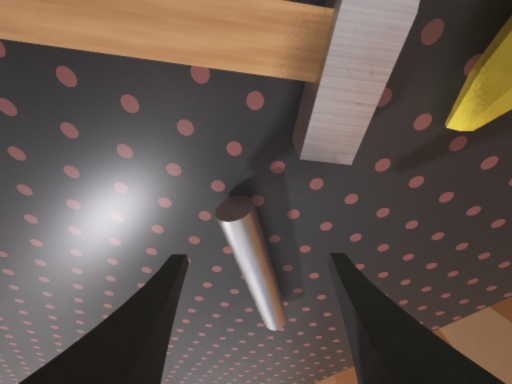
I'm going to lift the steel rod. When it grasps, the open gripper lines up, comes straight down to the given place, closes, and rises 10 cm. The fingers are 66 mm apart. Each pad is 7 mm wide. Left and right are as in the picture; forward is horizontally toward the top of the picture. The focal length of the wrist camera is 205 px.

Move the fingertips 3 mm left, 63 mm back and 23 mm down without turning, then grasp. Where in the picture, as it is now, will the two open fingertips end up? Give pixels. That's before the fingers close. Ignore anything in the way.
(208, 286) and (298, 285)

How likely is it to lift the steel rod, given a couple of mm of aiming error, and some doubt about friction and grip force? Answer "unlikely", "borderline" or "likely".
borderline
